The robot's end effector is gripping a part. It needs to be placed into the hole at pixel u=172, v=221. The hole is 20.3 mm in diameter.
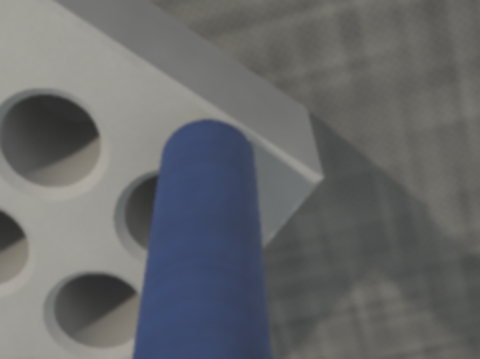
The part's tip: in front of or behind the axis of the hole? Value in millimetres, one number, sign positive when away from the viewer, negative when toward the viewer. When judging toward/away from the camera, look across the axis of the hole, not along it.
-14.9

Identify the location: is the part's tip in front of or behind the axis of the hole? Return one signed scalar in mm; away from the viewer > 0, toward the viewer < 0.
-14.9

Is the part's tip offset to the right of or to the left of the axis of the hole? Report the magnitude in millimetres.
Right, 6.2 mm
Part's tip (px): [207, 162]
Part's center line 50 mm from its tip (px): [203, 314]
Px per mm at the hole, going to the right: 4.9
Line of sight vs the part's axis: 25°
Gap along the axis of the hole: 2.3 mm
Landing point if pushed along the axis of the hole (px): [208, 157]
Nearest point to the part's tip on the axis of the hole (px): [172, 227]
